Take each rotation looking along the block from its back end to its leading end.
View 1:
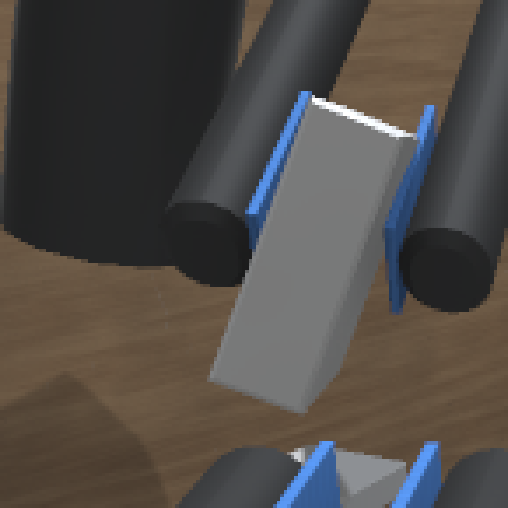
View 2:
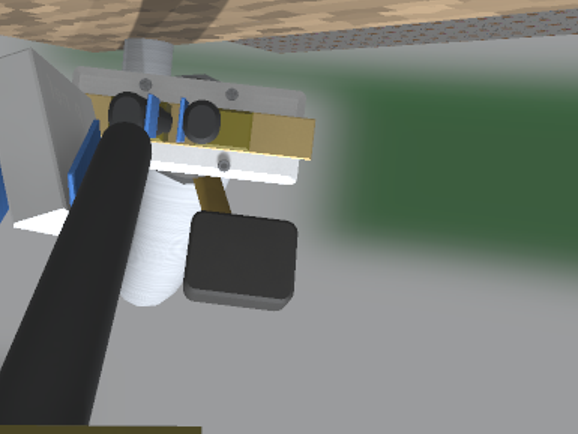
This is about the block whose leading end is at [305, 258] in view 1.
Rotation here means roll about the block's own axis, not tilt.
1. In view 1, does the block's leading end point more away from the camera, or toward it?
Toward
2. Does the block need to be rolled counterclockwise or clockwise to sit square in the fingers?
Clockwise
